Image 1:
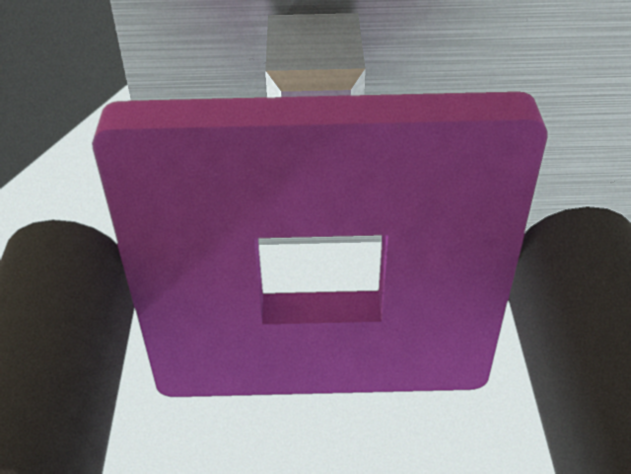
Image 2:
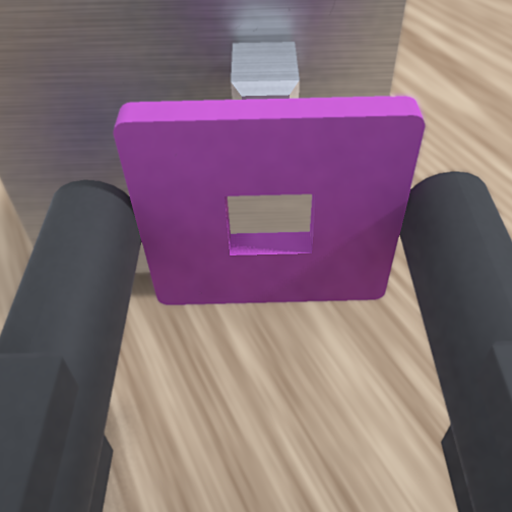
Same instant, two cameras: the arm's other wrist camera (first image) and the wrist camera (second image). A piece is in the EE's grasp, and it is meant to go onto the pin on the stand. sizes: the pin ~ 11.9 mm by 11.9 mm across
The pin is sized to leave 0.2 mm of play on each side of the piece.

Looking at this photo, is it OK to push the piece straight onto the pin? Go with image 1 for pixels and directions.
Yes. It's lined up and straight, so push it straight on.
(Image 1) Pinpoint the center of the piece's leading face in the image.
x=320, y=250
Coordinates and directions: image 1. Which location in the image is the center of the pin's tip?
x=316, y=119
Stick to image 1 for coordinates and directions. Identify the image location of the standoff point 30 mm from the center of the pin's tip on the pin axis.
x=323, y=303
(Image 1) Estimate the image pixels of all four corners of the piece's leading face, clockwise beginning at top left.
x=97, y=99, x=539, y=88, x=479, y=359, x=163, y=366
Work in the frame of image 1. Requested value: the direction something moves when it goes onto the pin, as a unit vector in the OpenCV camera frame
[-0.02, -0.69, 0.72]
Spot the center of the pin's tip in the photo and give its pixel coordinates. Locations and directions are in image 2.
x=265, y=115
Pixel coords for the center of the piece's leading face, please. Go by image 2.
x=269, y=204
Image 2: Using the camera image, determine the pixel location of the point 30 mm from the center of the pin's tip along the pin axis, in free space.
x=270, y=242
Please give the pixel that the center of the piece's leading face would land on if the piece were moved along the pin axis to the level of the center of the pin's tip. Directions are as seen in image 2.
x=266, y=114
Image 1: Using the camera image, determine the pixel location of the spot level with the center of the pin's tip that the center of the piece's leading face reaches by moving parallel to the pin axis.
x=315, y=120
